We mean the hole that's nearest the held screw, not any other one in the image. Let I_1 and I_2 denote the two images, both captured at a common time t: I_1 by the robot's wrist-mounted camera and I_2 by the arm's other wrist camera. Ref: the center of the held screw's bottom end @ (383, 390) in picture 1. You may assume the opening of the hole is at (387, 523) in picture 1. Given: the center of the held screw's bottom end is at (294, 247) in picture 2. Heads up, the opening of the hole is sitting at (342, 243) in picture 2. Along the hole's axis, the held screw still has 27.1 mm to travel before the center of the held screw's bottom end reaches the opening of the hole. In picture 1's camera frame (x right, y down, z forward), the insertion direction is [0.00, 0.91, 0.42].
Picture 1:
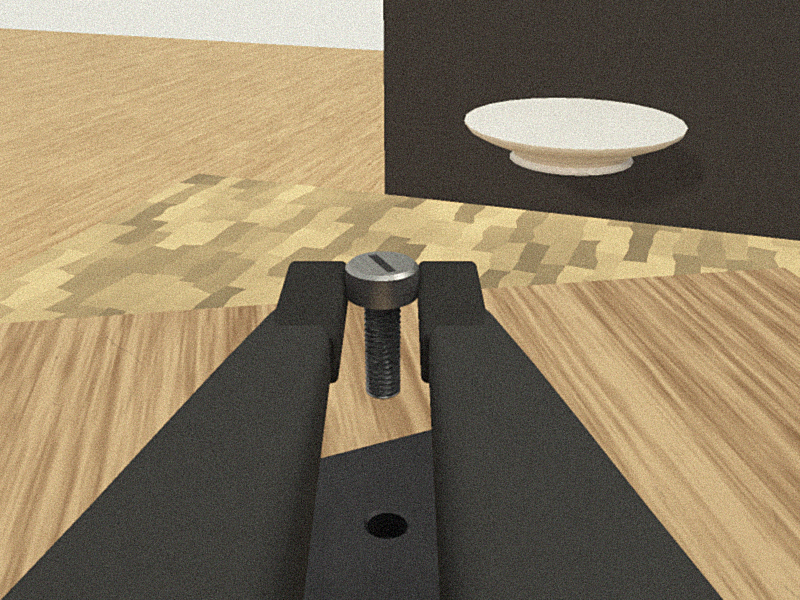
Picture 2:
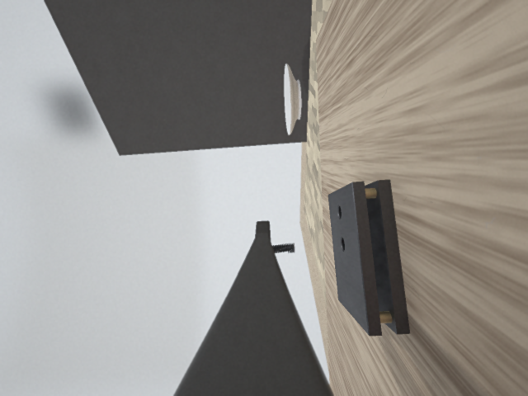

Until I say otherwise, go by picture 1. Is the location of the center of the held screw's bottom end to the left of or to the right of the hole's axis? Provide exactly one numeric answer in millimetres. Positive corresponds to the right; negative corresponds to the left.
-1

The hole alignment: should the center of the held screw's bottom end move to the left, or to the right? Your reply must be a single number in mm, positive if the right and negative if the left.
1
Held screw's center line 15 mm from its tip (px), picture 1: (382, 308)
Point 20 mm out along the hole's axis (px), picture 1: (386, 428)
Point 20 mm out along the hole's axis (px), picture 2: (307, 246)
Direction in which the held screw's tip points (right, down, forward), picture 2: [1.00, -0.07, -0.02]
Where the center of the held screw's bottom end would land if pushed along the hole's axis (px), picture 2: (342, 244)
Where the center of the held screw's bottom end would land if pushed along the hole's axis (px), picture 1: (384, 522)
